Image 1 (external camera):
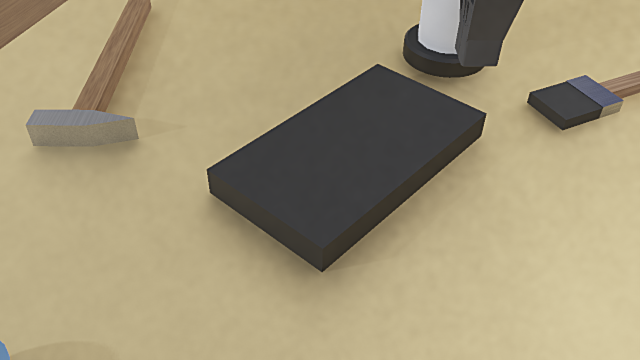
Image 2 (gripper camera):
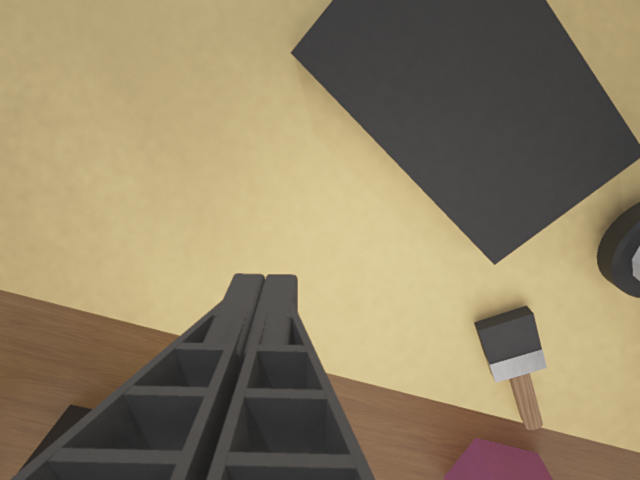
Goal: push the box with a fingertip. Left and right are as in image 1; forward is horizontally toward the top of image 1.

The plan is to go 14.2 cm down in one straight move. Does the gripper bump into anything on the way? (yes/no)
no
